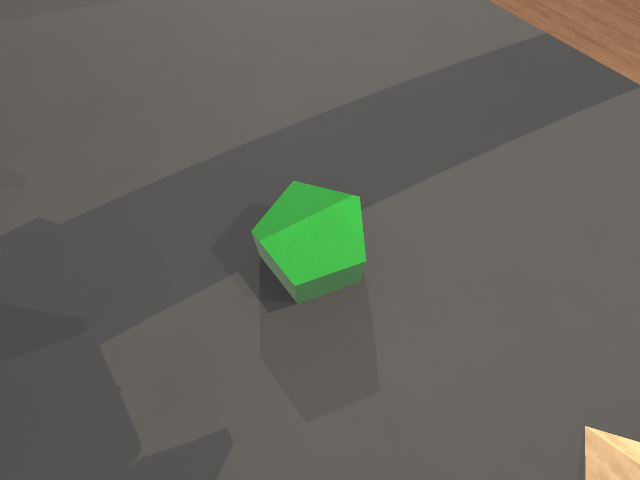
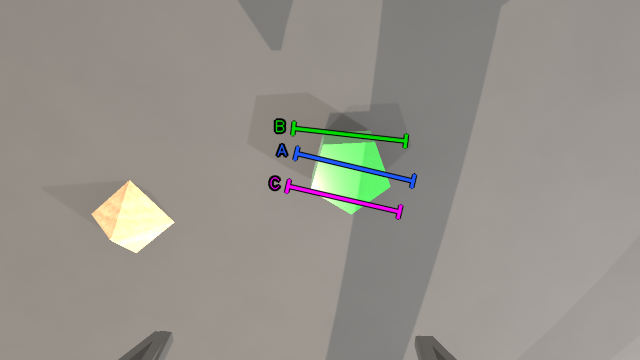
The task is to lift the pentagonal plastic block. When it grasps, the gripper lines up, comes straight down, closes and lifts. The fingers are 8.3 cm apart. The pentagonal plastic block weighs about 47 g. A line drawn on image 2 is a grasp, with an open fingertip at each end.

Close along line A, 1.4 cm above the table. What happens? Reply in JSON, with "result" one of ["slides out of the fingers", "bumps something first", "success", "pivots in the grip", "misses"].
{"result": "success"}
